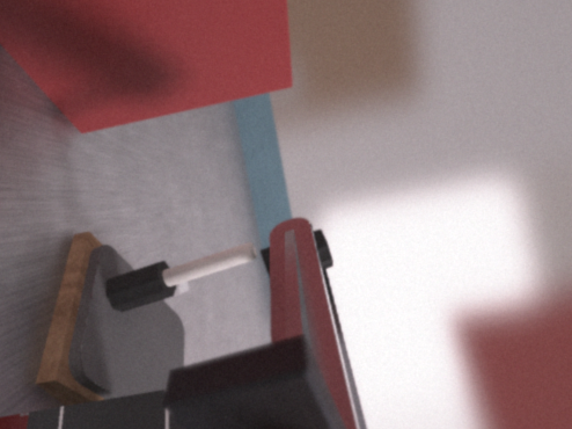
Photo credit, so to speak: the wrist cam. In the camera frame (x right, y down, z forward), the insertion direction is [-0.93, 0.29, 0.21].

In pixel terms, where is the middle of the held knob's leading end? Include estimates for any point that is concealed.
x=266, y=268
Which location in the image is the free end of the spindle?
x=254, y=250
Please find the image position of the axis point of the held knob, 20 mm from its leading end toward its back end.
x=320, y=249
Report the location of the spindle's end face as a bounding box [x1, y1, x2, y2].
[252, 243, 256, 256]
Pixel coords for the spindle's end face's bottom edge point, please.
x=256, y=256
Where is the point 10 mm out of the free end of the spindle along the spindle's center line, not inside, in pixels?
x=280, y=241
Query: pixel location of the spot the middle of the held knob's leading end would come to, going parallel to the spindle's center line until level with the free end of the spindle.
x=259, y=270
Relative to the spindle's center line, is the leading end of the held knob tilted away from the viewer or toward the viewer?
toward
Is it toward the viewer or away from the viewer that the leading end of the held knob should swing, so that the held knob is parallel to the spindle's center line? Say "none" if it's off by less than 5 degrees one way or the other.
away
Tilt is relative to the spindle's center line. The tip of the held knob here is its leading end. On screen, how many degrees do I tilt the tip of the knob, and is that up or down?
2°, up
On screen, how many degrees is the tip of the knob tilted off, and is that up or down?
2°, down
